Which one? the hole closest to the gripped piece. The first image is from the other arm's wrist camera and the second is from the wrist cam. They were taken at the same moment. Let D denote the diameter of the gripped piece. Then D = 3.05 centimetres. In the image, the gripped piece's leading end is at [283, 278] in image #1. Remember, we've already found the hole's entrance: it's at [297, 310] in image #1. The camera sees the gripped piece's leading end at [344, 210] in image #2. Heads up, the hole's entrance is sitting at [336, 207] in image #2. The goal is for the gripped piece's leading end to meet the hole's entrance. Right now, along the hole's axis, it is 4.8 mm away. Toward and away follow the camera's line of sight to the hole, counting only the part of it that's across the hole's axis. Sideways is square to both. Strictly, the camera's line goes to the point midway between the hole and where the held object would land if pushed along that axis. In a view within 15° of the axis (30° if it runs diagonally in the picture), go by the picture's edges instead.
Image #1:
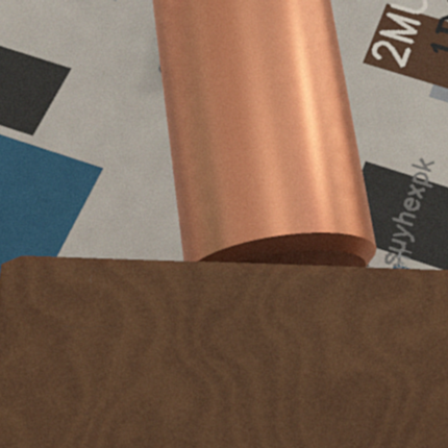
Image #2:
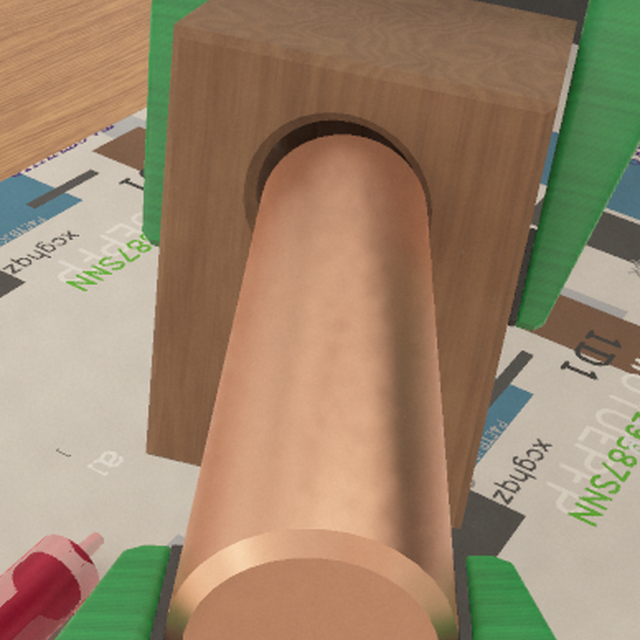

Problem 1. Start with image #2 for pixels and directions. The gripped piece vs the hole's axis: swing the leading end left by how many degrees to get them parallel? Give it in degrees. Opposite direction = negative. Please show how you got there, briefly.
Leading end at [344, 210]
50 mm back along its center line: [334, 342]
If it were straight, that would be at [272, 330]
The difference has a component of 58.6 px right
At about 6.71 px/mm, that's 58.6 / 6.71 = 8.7 mm
Its rear end leans asin(8.7 / 50) = 10° that way, so its leading end points left
=> -10
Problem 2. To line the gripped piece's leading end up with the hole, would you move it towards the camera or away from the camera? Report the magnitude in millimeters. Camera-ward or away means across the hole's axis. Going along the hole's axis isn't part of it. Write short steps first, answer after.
Image #2: leading end at [344, 210], hole at [336, 207]
Image #1: leading end at [283, 278], hole at [297, 310]
Let g be the gap along the axis, d the offset away from image #2's camera, and s the offset to the right in image #2
s ≈ 1.5 mm
In image #2 it looks -0.2 mm out along the axis: 0.42 g + 0.91 d - 0.01 s = -0.2
In image #1 it looks 5.0 mm out along the axis: 0.97 g - 0.21 d - 0.09 s = 5.0
Solving: g = 4.8 mm, d = -2.4 mm
=> away, 2.4 mm
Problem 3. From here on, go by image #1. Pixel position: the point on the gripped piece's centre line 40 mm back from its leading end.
[250, 56]
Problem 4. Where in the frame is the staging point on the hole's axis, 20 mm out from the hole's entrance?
[302, 193]
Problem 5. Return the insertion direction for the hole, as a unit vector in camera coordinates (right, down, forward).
[-0.03, 0.97, -0.25]
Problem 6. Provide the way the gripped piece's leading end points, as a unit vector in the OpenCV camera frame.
[0.16, 0.96, -0.24]
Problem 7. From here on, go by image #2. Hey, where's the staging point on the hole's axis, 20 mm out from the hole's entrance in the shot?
[311, 248]
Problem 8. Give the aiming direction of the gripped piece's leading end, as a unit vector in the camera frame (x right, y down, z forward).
[0.00, -0.51, 0.86]
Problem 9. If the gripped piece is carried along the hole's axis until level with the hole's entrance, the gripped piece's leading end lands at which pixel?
[349, 201]
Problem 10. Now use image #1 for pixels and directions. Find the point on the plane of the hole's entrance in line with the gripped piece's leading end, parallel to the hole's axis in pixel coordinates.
[282, 307]
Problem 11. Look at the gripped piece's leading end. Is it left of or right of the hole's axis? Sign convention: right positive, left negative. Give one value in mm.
-2.3
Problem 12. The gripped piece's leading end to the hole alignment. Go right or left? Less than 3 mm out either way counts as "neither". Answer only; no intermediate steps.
neither
